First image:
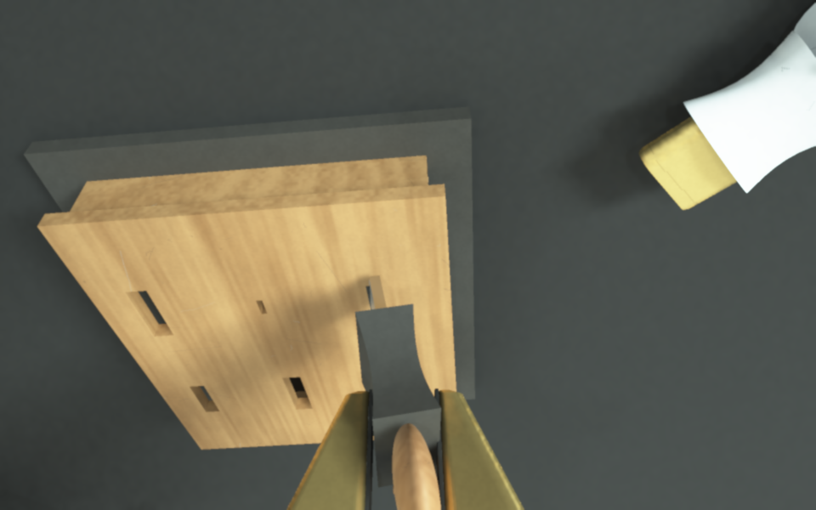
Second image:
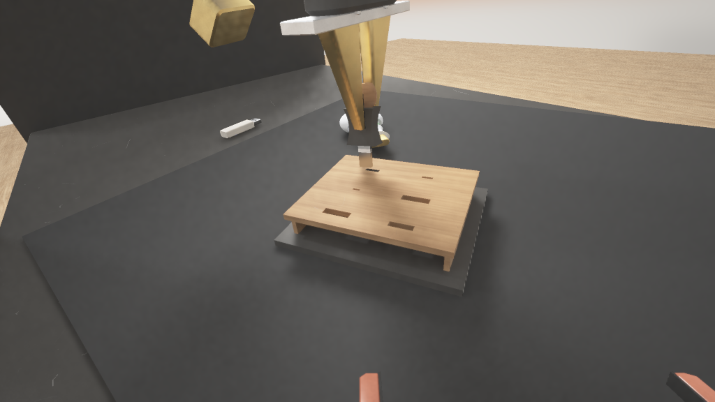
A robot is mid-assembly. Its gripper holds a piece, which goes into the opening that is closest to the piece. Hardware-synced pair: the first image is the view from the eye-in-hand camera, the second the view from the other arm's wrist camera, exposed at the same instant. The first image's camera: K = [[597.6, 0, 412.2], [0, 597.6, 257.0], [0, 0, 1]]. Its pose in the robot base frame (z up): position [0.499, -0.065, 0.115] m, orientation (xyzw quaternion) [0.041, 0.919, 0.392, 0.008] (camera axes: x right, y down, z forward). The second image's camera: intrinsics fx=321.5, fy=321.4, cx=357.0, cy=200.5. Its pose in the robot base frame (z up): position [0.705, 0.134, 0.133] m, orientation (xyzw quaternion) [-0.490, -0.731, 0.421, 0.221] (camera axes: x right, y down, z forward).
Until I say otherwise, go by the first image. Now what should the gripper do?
Tilt the piece's tail end 9° to the left and 6° further from the camera, pivoting on its leading end. Twist it 5° anticlockwise, as seen from its tail end. Shift the piece 5.4 mm further from the camera. Then slide it straight in.
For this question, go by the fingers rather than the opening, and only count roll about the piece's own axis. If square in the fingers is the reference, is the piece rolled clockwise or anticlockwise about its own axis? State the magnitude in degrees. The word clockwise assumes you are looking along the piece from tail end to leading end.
0°
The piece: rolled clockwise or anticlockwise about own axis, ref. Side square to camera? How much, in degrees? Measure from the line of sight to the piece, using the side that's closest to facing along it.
clockwise, 6°
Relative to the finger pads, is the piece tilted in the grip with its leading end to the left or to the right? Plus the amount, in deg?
left, 10°
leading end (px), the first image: [375, 290]
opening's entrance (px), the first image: [374, 299]
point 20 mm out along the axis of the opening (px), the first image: [372, 369]
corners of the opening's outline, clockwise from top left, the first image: [365, 286], [378, 285], [383, 312], [371, 313]
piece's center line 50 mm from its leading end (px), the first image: [415, 489]
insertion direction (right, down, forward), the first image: [-0.02, -0.72, 0.69]
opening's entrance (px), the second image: [372, 170]
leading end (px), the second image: [366, 166]
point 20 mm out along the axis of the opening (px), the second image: [370, 144]
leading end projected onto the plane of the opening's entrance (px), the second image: [366, 168]
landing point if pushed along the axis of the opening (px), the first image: [375, 285]
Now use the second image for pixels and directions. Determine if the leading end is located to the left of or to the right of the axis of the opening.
left
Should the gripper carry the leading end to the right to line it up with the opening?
yes
